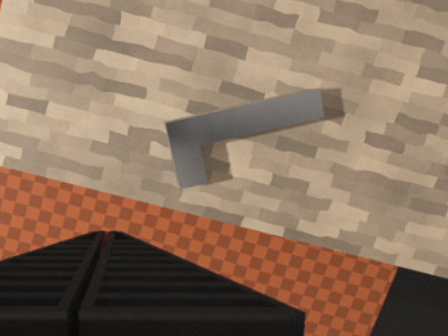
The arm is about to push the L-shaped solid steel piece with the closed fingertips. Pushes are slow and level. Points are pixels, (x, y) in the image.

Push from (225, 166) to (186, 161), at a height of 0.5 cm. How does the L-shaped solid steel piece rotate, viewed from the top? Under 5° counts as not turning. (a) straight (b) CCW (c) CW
c
